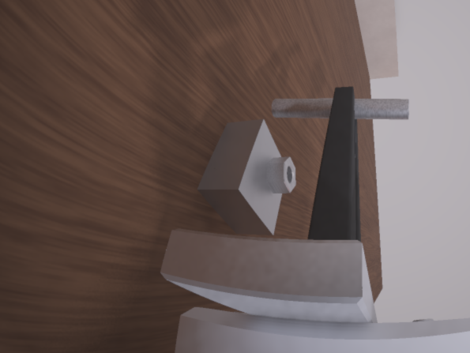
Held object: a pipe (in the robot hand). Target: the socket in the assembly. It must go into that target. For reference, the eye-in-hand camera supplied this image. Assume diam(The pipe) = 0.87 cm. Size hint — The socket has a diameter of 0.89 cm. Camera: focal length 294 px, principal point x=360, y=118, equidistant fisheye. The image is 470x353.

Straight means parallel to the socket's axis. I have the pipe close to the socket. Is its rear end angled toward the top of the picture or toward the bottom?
Bottom
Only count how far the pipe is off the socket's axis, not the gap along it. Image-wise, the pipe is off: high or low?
High
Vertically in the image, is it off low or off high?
High
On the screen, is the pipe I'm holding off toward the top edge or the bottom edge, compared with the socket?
top
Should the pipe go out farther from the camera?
Yes
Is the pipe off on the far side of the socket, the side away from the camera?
No
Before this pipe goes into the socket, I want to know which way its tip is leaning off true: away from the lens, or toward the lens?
Away from the lens
